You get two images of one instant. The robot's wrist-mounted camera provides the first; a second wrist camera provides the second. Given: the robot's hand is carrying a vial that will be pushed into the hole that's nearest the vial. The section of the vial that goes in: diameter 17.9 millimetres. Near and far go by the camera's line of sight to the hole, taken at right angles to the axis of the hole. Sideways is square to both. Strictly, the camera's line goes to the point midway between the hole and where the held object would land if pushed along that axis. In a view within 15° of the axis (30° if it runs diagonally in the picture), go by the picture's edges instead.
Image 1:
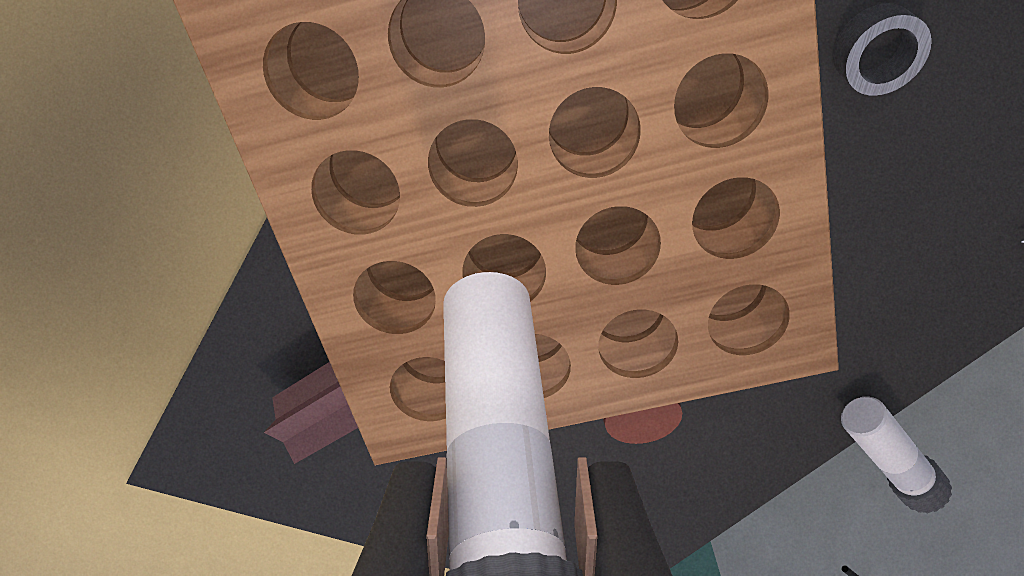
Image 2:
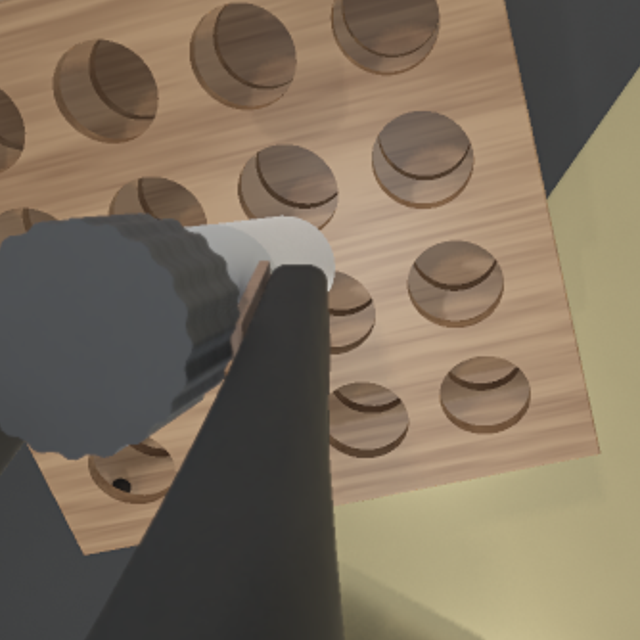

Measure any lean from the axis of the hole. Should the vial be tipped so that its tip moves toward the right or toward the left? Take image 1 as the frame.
Its tip should move toward the right.

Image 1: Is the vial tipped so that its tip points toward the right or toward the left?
Its tip points toward the left.

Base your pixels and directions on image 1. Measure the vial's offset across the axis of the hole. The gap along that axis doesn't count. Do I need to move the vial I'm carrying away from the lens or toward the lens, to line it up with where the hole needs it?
I need to move it away from the lens.

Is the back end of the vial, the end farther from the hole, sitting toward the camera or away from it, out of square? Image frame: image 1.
Away from it

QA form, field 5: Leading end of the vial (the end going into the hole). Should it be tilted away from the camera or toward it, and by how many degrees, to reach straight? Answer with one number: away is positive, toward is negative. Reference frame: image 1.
19°

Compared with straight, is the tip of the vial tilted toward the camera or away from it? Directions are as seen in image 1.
The tip is tilted 19° toward the camera.

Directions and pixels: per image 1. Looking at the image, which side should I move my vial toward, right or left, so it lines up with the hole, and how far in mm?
Right, 3.7 mm

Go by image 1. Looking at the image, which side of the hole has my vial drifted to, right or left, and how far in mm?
Left, 3.7 mm

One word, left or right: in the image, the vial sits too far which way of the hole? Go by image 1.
left
